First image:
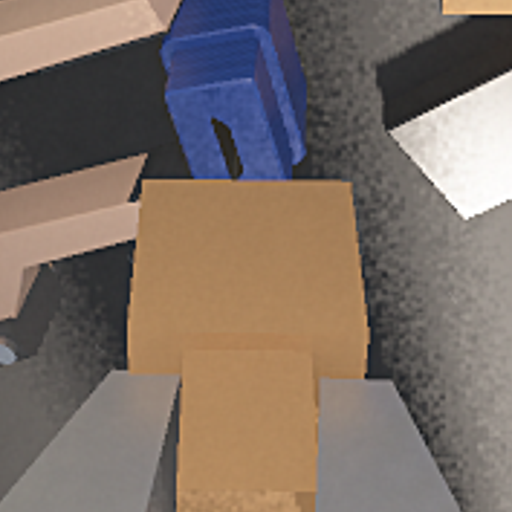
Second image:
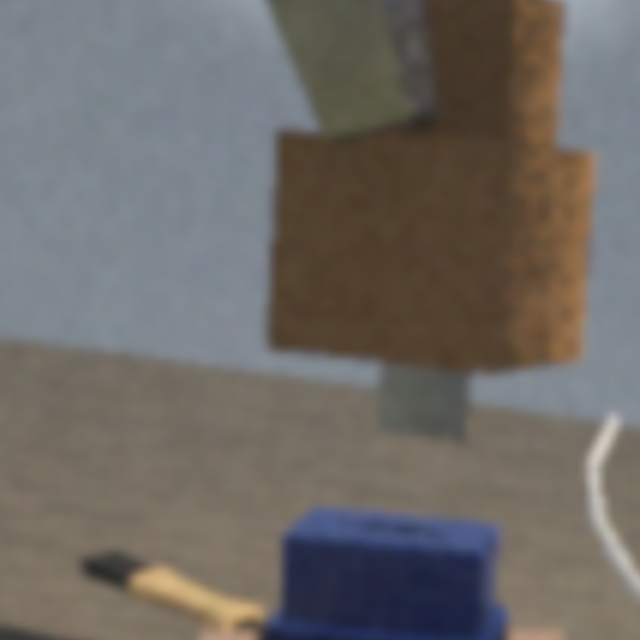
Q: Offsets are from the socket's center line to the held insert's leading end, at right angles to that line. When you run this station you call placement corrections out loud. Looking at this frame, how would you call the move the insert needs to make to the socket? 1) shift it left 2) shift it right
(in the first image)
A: 1
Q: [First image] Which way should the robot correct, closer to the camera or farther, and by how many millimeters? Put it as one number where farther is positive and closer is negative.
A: -1.5 mm
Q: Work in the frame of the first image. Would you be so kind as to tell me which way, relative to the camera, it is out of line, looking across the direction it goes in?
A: Away from the camera
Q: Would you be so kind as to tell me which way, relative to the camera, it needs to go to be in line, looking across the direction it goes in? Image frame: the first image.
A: Toward the camera
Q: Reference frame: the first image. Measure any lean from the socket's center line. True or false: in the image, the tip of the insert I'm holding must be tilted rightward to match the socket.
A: True
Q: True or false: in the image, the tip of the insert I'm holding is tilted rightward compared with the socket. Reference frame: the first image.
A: False
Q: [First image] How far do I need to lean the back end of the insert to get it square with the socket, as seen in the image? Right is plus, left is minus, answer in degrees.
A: -3.6°
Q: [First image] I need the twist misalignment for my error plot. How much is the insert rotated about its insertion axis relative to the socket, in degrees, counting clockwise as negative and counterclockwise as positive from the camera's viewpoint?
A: -15.3°
